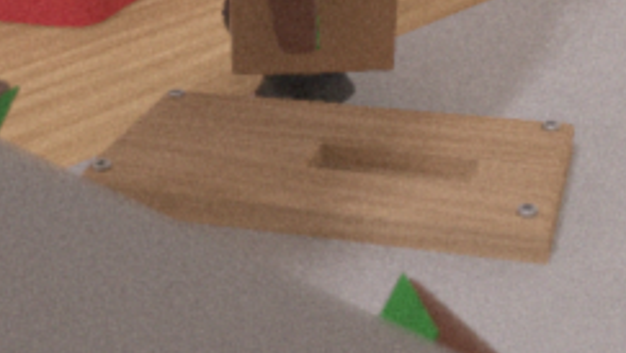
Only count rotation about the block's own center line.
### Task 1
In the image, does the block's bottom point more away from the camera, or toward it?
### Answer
away
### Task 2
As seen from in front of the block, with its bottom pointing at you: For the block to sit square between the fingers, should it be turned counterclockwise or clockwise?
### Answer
counterclockwise
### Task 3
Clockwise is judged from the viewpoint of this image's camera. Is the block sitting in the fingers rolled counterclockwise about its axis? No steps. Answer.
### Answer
yes
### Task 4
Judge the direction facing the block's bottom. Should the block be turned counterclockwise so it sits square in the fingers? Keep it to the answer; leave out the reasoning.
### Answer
yes
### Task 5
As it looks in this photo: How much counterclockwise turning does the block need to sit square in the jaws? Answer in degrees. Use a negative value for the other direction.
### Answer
-24
